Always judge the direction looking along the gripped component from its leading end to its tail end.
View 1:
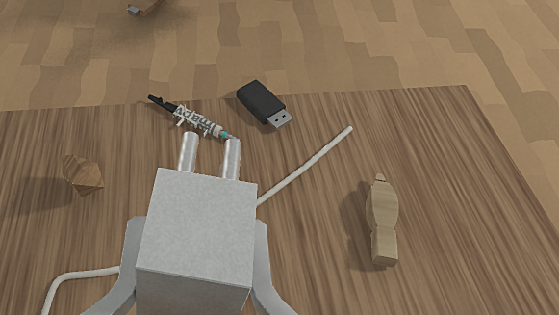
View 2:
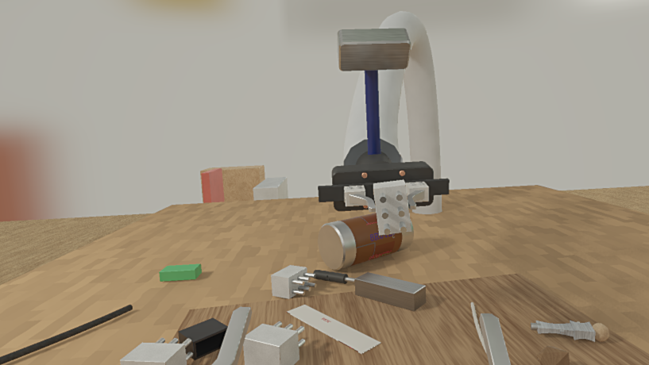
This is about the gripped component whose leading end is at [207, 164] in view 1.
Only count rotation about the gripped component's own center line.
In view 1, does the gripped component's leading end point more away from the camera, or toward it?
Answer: away
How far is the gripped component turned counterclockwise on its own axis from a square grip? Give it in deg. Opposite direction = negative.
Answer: 5
